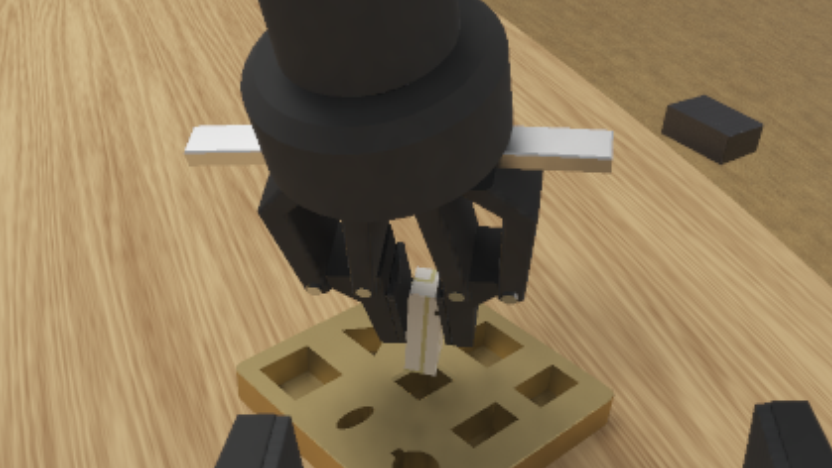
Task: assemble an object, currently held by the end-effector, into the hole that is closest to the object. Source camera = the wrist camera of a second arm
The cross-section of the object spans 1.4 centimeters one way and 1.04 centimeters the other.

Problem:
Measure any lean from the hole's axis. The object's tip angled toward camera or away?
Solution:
away
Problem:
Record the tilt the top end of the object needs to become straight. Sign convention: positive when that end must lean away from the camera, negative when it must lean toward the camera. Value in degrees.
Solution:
4°
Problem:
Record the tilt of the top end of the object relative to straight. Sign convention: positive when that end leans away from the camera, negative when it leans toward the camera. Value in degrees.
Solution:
-4°
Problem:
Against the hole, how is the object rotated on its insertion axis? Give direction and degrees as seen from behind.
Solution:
Anticlockwise 38°
